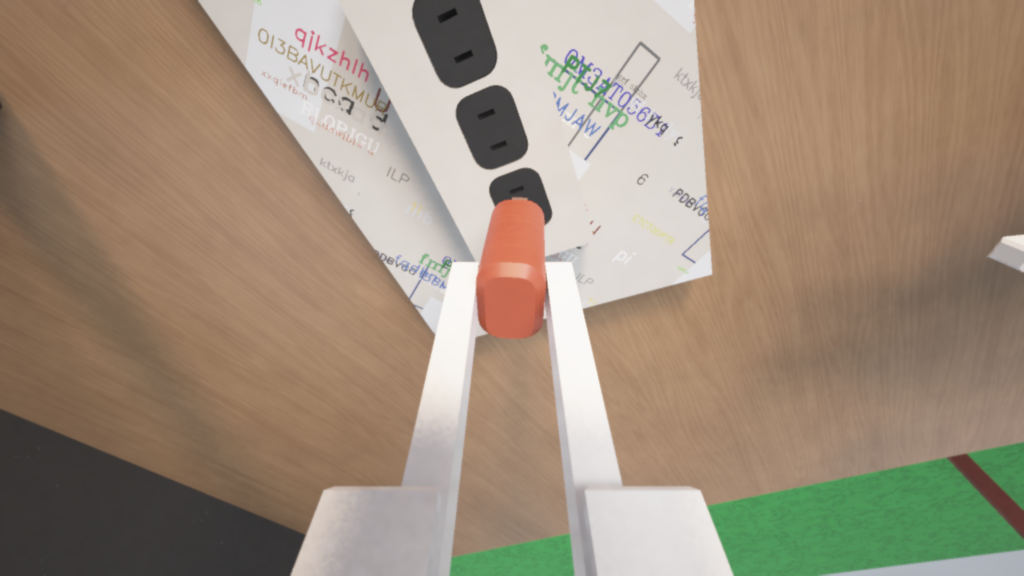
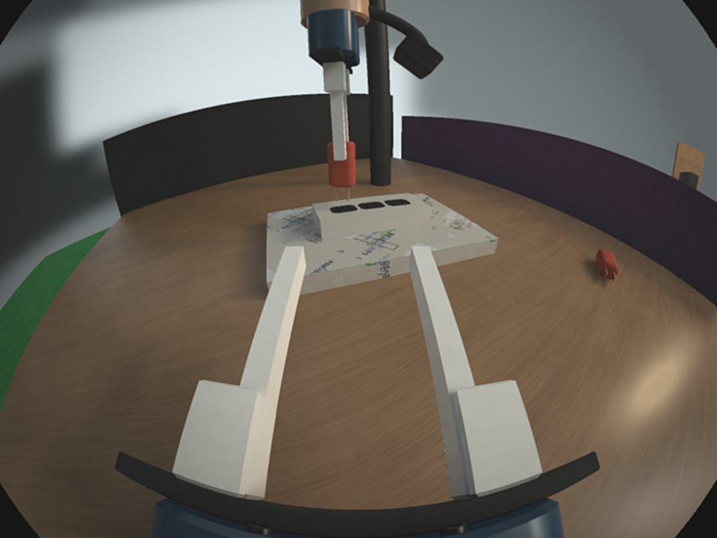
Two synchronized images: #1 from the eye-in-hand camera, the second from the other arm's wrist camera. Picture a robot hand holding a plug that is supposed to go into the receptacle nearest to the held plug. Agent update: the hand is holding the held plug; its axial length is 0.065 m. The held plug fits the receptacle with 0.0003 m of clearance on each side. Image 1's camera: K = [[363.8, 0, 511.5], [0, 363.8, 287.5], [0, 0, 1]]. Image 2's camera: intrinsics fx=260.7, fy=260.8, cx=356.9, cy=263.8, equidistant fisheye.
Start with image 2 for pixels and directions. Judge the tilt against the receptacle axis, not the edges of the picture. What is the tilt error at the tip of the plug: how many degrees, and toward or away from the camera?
2° toward the camera
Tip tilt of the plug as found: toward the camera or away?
As found, the tip is tilted 2° toward the camera.
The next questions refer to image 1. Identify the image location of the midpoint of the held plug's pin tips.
(519, 212)
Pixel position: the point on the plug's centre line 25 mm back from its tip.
(516, 241)
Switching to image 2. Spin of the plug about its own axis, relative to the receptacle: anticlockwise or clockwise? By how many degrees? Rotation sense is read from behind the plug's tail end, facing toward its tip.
21° clockwise
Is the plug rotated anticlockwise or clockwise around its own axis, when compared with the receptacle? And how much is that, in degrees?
21° clockwise
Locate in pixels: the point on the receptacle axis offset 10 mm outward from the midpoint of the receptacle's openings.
(343, 200)
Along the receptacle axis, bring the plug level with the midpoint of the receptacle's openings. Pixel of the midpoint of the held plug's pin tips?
(343, 208)
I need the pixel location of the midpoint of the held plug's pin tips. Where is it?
(342, 200)
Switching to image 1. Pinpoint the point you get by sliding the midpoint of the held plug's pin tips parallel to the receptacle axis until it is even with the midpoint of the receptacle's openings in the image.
(519, 203)
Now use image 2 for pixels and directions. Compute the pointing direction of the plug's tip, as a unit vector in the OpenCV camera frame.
[0.01, 0.87, 0.49]
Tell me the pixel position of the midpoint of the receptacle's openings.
(343, 208)
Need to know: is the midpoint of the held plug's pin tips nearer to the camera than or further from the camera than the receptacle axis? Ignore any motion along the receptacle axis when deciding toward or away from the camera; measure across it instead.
Further
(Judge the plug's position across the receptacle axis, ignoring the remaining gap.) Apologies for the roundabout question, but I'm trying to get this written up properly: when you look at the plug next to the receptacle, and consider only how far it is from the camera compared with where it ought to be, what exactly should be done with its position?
Move it closer to the camera
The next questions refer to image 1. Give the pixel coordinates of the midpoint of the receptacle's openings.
(521, 202)
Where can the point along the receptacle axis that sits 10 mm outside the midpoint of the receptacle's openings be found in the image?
(521, 212)
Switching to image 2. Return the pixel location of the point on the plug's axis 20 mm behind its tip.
(342, 183)
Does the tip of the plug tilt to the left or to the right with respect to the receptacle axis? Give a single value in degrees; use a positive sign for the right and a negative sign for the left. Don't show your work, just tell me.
-1
